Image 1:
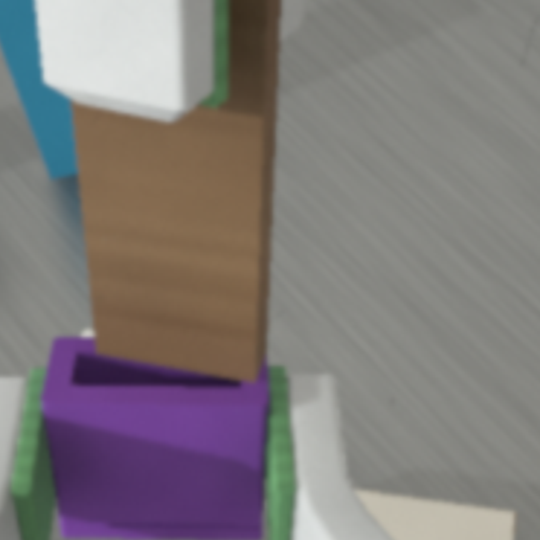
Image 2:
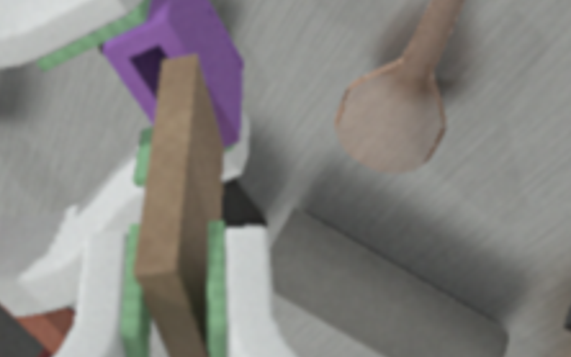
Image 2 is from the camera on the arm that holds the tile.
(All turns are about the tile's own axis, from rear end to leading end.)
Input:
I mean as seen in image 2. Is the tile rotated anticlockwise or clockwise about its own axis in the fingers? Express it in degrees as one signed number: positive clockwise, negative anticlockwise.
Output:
-12
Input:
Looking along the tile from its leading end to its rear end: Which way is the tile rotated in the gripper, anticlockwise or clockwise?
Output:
clockwise
